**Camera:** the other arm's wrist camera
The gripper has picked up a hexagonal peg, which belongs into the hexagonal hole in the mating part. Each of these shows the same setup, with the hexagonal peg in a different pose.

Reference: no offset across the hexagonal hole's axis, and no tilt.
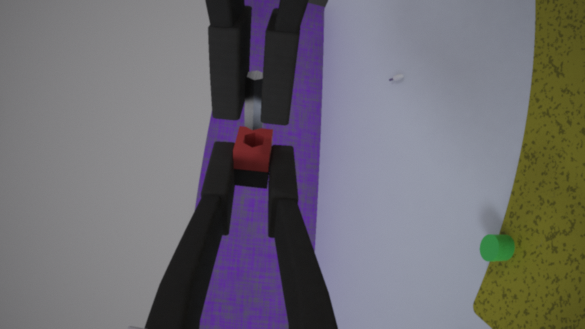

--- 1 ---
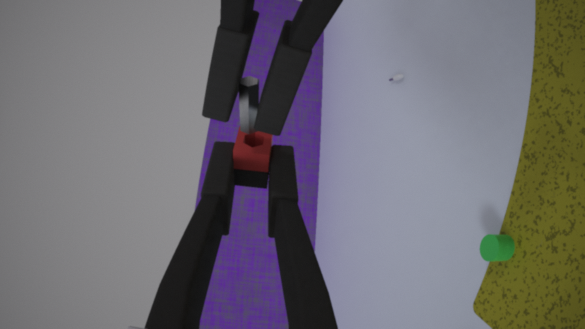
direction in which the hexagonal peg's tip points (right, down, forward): [-0.08, 0.67, 0.74]

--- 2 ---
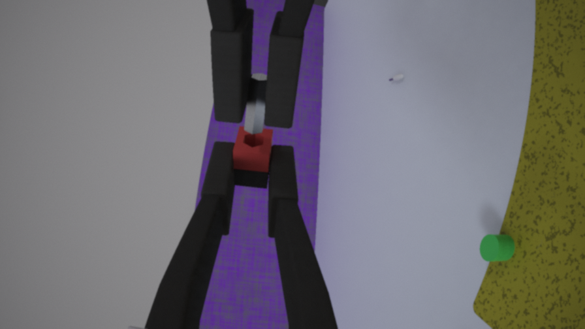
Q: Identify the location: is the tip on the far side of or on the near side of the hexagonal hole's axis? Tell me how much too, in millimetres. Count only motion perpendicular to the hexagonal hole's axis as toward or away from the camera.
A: near side, 2.0 mm
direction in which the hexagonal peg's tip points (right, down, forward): [-0.17, 0.78, 0.60]

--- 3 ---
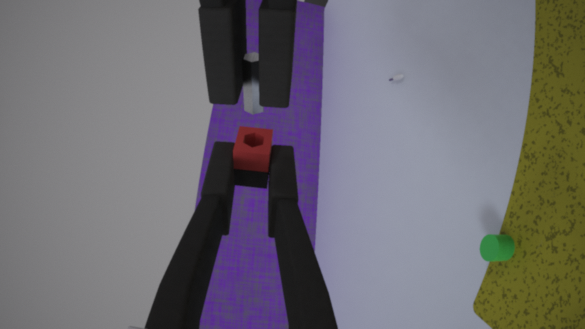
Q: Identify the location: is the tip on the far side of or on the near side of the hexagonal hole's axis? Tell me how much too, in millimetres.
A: far side, 0.1 mm
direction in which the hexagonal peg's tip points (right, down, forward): [-0.05, 0.66, 0.75]

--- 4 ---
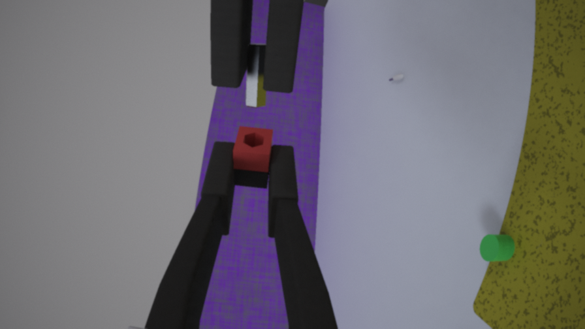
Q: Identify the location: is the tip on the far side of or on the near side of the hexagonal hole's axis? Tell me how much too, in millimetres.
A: near side, 2.4 mm
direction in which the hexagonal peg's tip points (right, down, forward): [-0.08, 0.90, 0.43]

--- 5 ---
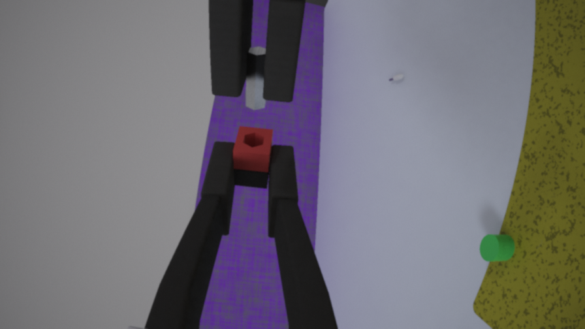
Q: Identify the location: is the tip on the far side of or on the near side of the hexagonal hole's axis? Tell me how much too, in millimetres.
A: near side, 0.2 mm
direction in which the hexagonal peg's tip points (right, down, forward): [-0.10, 0.69, 0.71]

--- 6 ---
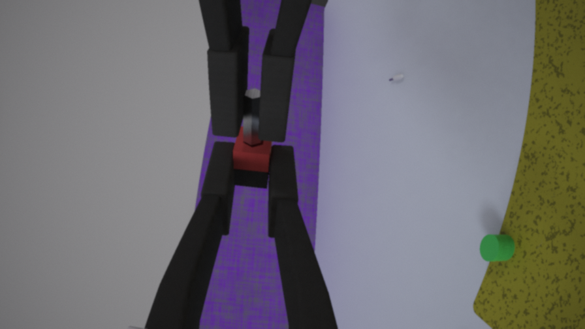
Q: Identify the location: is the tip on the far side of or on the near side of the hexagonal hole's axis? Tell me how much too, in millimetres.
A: 0.0 mm
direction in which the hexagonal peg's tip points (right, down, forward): [-0.10, 0.69, 0.71]

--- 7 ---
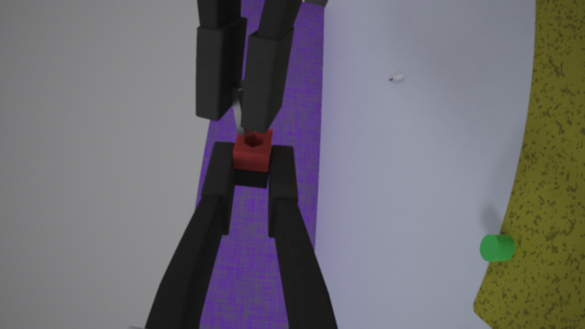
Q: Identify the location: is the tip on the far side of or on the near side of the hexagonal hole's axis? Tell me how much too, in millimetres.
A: far side, 1.9 mm
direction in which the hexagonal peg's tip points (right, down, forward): [0.02, 0.70, 0.71]
